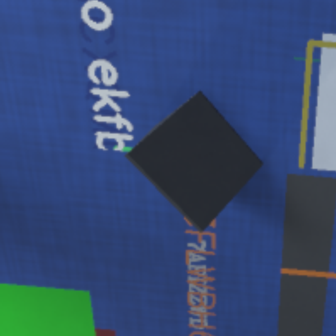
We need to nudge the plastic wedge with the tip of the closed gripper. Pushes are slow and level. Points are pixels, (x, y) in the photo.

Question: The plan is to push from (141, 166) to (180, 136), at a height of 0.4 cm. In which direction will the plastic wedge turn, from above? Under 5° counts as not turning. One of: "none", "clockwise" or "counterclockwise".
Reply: clockwise

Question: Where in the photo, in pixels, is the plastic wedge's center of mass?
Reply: (197, 159)

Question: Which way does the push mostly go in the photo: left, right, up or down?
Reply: right
